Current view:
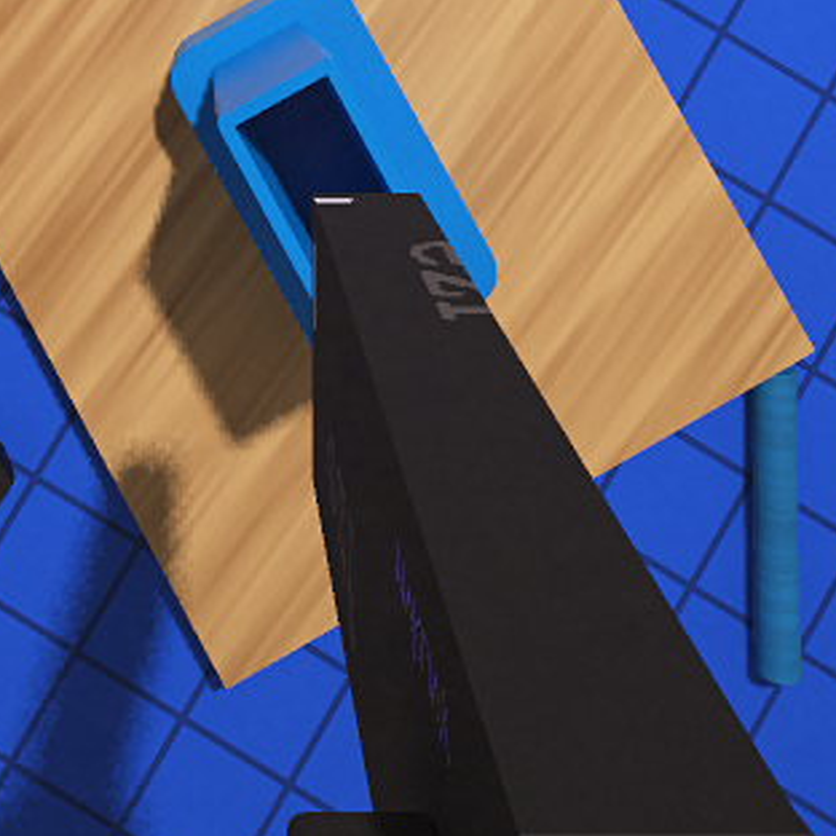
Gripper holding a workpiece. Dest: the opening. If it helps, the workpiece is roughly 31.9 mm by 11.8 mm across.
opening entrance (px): (336, 202)
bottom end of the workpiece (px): (365, 336)
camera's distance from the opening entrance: 21.5 cm
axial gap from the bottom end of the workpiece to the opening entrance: 65.5 mm
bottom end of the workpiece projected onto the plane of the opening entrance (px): (308, 192)
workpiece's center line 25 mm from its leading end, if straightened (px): (404, 434)
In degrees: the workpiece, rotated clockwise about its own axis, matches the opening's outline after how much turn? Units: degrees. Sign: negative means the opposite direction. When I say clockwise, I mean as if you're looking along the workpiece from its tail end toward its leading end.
-29
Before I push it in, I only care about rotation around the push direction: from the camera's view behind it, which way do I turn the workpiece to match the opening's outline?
Counterclockwise
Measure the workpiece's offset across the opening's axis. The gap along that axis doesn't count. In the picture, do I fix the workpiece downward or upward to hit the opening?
Fix it downward in the picture.
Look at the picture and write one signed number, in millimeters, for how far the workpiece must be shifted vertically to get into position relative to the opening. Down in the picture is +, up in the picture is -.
+1.5 mm
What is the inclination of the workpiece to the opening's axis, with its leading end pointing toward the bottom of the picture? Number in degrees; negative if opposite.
-3
